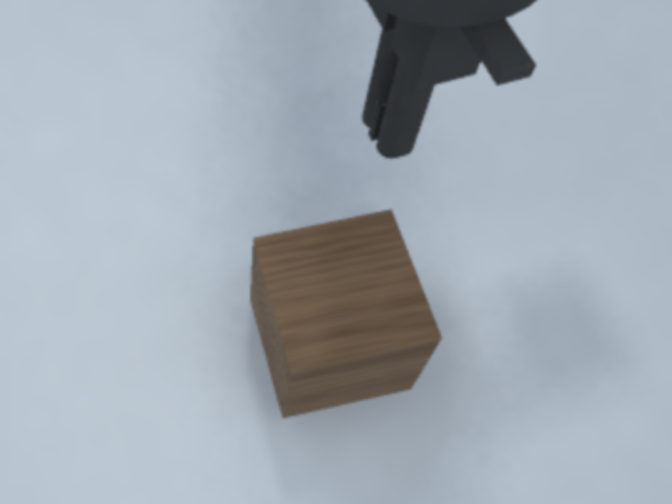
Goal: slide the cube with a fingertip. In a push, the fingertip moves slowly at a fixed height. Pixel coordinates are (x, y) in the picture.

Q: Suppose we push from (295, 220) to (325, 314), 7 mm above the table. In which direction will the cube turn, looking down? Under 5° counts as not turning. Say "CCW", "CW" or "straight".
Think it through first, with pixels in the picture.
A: In the picture, it goes mostly down.
The center of mass is at (335, 316). Projected to the push's height, it's at (329, 336).
The push's line passes through the center of mass.
Pushing down, through the center of mass, slides it with almost no turn.
Answer: straight
